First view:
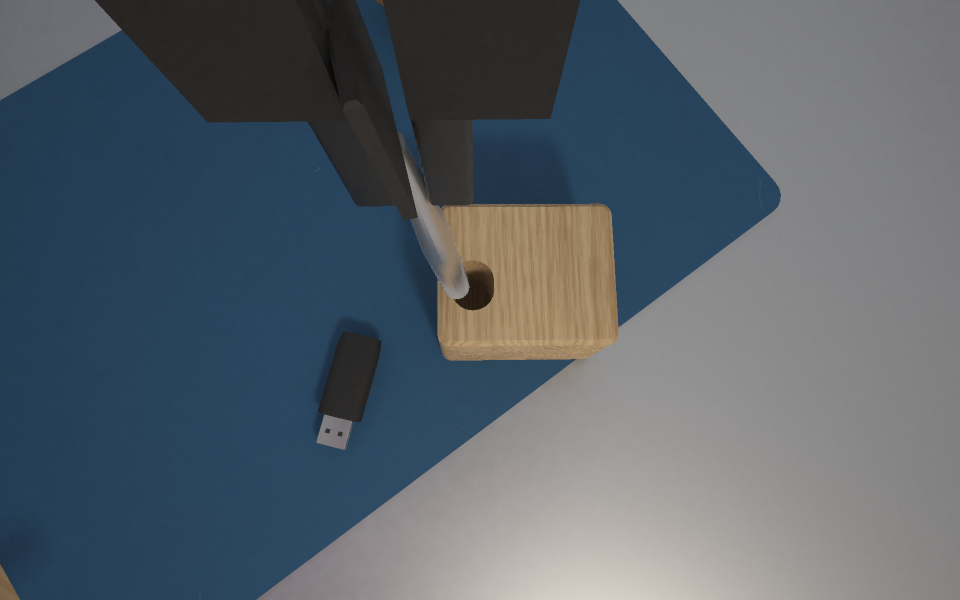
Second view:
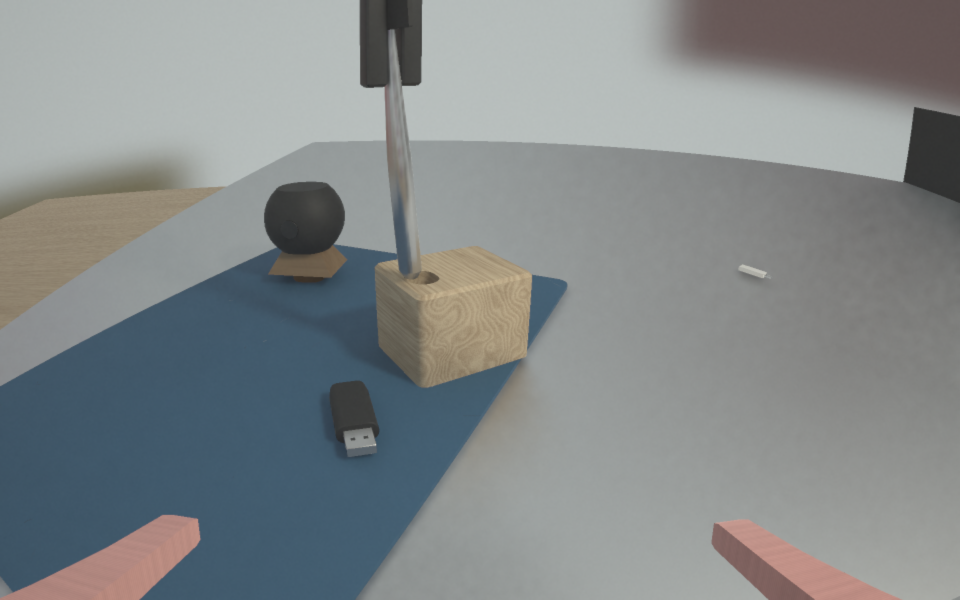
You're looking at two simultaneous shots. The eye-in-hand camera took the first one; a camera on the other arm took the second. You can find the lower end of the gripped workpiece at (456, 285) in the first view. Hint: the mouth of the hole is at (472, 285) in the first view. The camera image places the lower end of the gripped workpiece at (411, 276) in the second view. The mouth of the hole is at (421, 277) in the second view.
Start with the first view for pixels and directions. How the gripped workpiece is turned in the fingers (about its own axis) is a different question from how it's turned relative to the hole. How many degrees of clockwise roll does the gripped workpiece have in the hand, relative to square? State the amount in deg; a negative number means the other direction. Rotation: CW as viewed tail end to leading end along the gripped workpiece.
-13

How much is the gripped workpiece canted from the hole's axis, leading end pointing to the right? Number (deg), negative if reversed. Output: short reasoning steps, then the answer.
Leading end at (456, 285)
50 mm back along its center line: (439, 245)
If it were straight, that would be at (455, 244)
The difference has a component of 16.0 px to the left
At about 3.54 px/mm, that's 16.0 / 3.54 = 4.5 mm
Its tail end leans asin(4.5 / 50) = 5° that way, so its leading end points to the right
Answer: 5

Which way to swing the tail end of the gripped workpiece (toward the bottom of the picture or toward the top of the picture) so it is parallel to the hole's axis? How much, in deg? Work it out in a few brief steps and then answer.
Leading end at (456, 285)
50 mm back along its center line: (439, 245)
If it were straight, that would be at (455, 244)
The difference has a component of 0.9 px toward the bottom of the picture
At about 3.39 px/mm, that's 0.9 / 3.39 = 0.3 mm
Its tail end leans asin(0.3 / 50) = 0° that way
Answer: 0°

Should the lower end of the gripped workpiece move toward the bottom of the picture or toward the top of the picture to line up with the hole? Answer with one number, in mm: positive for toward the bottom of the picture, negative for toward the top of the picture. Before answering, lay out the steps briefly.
Leading end at (456, 285), hole at (472, 285)
Gap along the axis ≈ 1.6 mm
Pushed straight in, it lands at (456, 286)
Its miss has a component of 1.1 px toward the bottom of the picture
Scale that way ≈ 2.67 px/mm
Offset = 1.1 / 2.67 = 0.4 mm
Answer: -0.4

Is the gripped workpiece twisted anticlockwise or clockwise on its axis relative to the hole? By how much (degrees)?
13° anticlockwise

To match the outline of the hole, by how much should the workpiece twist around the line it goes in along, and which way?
Clockwise, 13°.
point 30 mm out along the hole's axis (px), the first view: (474, 263)
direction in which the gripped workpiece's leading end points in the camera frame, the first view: [0.06, 0.20, 0.98]
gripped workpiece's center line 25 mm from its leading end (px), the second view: (405, 227)
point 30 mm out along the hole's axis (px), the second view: (421, 217)
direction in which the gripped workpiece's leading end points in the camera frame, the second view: [0.05, 0.90, 0.44]
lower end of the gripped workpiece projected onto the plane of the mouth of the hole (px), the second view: (411, 279)

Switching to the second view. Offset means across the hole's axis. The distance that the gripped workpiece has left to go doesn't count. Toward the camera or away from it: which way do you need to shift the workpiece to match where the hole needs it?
Away

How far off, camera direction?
2.9 mm too close to the camera.

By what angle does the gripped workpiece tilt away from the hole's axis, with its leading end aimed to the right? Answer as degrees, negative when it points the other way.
5

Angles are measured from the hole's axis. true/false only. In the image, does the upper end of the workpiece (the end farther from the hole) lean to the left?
true
